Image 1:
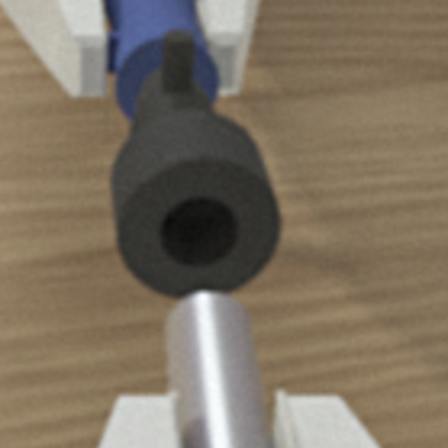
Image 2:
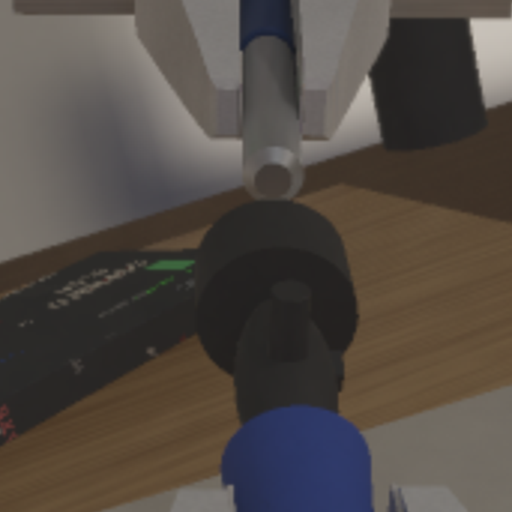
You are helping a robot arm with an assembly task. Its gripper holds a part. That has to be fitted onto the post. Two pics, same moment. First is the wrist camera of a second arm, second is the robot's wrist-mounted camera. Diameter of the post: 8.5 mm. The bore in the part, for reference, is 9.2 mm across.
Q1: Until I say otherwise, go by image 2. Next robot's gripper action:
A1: Swing the part's tail end 2 degrees left, pivoting on its leading end. Move the part 0.001 m right and 0.002 m toward the camera. Then guide it straight on.
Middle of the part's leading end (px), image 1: (199, 232)
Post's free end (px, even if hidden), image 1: (207, 319)
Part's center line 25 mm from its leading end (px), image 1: (177, 134)
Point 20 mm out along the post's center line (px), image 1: (194, 216)
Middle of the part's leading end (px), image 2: (270, 266)
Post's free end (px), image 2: (273, 180)
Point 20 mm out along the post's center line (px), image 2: (276, 248)
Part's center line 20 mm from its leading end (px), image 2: (281, 354)
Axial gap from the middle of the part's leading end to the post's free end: 0.020 m
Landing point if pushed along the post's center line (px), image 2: (267, 196)
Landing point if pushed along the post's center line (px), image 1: (212, 338)

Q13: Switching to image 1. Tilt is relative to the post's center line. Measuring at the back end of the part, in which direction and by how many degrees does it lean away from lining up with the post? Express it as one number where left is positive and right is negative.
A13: +3°

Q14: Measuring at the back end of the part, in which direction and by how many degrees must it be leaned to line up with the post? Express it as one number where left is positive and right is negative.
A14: -3°
